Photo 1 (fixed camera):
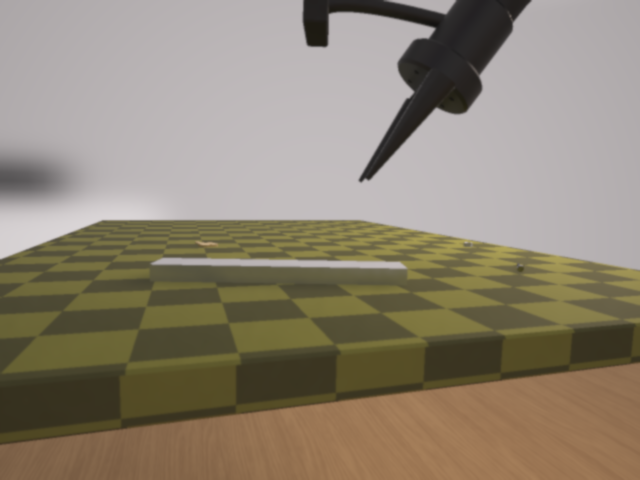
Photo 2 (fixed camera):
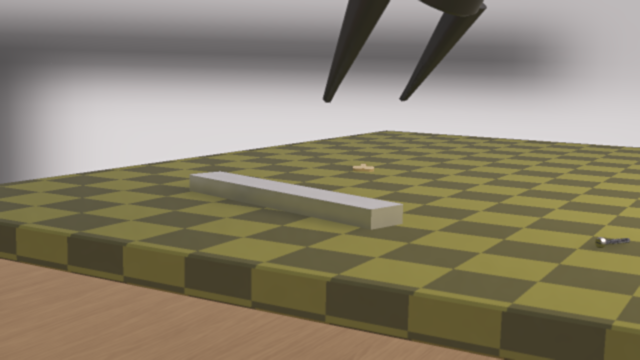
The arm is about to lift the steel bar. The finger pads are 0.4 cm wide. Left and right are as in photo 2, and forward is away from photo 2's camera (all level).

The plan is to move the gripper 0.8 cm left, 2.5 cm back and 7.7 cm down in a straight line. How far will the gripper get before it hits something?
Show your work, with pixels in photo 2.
Path of the gripper's tip: (365, 101) to (354, 196)
Height above the table: 9.9 cm to 2.1 cm
Nothing is in the way.
Answer: All the way
